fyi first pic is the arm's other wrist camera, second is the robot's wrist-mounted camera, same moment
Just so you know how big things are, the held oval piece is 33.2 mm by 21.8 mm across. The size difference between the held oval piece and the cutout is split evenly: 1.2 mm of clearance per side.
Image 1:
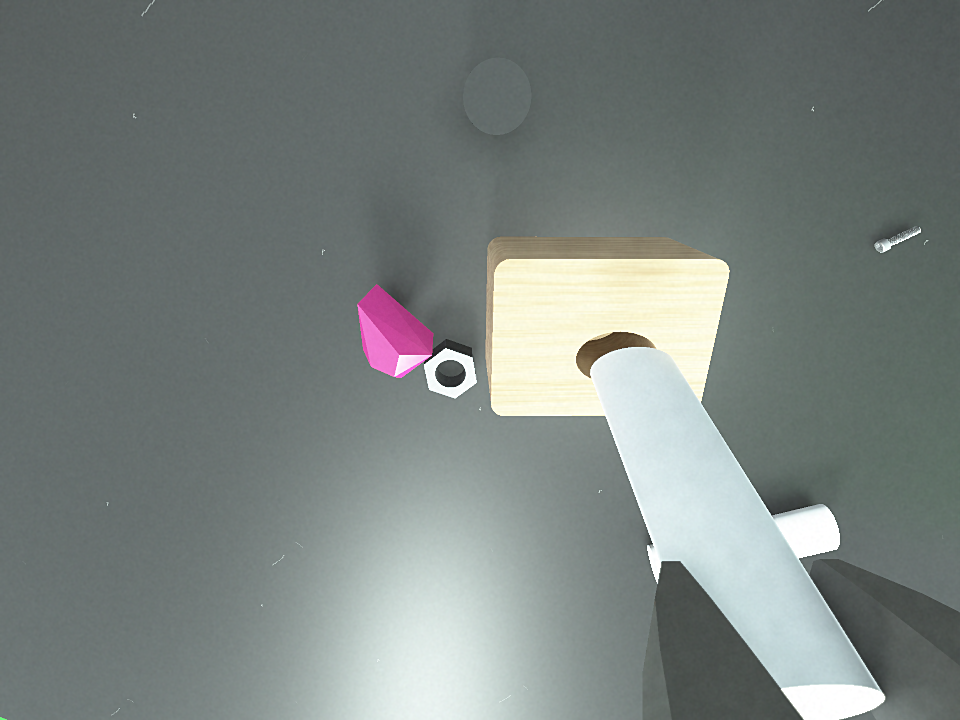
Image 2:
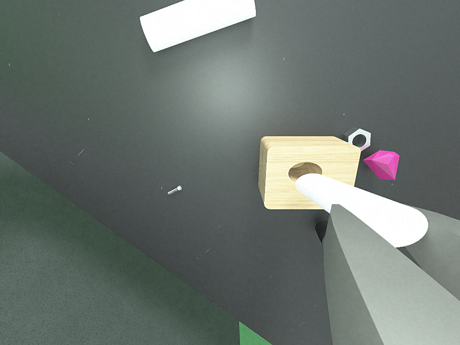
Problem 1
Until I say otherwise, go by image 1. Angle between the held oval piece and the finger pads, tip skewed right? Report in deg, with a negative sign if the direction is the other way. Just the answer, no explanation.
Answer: -1
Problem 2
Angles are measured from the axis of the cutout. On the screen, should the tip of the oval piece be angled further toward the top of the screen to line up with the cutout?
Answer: No
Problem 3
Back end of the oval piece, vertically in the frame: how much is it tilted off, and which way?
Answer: 12°, down
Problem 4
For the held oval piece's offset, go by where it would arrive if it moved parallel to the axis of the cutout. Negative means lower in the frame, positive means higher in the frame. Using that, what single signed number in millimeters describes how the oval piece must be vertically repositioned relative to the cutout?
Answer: -4 mm
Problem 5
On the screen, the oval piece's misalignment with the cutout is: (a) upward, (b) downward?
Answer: (a) upward
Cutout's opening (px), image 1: (616, 357)
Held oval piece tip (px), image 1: (632, 369)
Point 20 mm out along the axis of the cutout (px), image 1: (632, 378)
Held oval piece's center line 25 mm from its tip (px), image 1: (654, 413)
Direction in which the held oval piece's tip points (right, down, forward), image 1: [-0.03, -0.58, 0.81]
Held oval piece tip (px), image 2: (312, 184)
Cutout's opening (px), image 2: (305, 173)
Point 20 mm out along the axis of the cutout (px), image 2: (311, 180)
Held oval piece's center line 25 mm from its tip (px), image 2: (322, 189)
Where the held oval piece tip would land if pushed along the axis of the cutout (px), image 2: (305, 176)
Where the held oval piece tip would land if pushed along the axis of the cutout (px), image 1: (616, 349)
